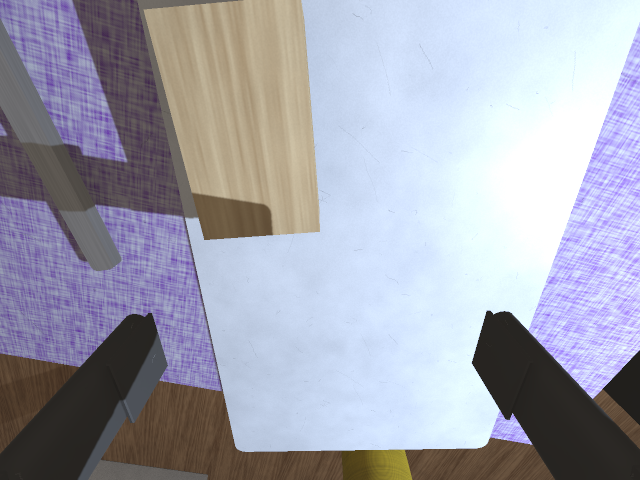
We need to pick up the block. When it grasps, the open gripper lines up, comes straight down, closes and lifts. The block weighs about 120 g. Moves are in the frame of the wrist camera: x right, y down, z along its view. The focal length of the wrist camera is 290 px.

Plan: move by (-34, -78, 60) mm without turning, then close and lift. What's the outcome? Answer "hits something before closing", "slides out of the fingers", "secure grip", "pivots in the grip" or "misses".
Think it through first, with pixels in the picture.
Open fingertips: (158, 156) and (353, 155)
Their height above the table: 11 mm
Way in: clear.
The fingers overlap it by 23 mm from their tips.
Width at the pads: 61 mm
Once gripped, the pads press on it head-on.
Weight: about 120 g
Center of mass: (252, 134), 11 mm horizontally from the middle of where it's gripped
The pads can hold that.
Answer: secure grip
